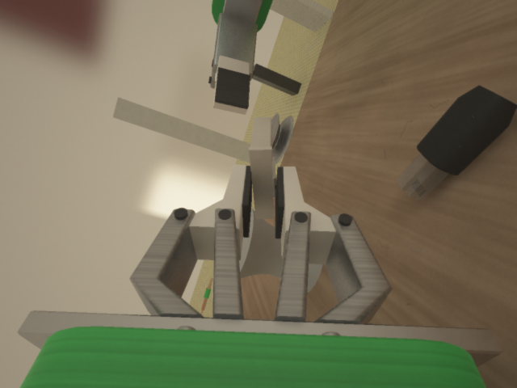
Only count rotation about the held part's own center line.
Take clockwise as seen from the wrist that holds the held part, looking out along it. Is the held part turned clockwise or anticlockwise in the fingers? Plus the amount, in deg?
Anticlockwise, 4 deg
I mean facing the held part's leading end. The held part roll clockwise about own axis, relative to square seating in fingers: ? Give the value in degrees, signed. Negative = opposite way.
4
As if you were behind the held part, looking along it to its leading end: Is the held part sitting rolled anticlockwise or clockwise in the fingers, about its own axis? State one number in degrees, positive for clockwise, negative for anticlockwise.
-4
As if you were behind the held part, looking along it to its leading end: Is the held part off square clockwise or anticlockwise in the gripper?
Anticlockwise
